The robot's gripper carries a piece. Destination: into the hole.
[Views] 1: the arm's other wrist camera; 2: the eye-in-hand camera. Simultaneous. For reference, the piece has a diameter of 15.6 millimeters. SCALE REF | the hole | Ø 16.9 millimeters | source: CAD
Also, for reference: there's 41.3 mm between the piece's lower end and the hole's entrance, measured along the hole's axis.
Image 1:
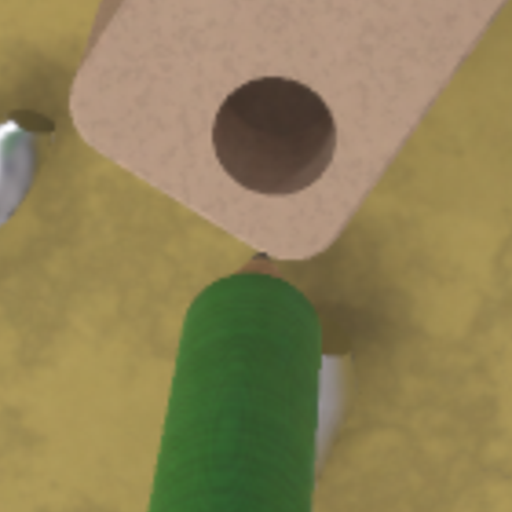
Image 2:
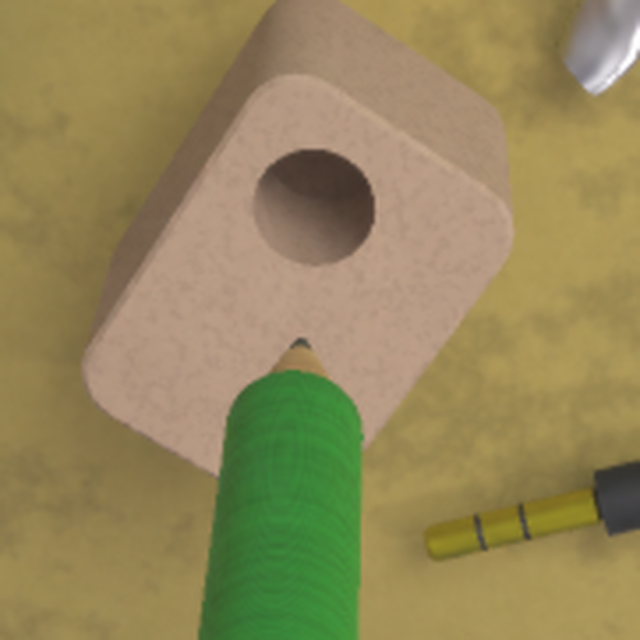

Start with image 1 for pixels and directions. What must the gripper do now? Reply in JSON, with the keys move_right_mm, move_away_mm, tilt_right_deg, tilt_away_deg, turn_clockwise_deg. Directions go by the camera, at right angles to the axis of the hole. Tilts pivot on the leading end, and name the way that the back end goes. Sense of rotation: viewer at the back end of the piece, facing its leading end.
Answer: {"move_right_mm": 0.1, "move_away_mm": 0.1, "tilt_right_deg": 1, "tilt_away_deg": 0, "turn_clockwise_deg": 0}
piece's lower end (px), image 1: (262, 257)
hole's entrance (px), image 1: (274, 137)
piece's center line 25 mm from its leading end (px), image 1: (251, 346)
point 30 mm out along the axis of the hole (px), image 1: (266, 222)
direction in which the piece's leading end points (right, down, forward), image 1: [0.01, -0.51, 0.86]
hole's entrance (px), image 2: (314, 208)
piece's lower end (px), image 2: (301, 343)
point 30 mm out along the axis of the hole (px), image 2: (304, 302)
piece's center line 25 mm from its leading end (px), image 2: (293, 443)
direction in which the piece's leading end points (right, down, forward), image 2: [-0.01, -0.58, 0.81]
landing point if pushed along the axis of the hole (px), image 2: (314, 209)
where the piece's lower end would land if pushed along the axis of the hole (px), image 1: (273, 135)

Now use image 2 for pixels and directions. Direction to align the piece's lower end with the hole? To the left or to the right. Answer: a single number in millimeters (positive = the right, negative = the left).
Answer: -0.1

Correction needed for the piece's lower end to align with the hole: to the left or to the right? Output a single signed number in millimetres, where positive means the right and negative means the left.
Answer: -0.1
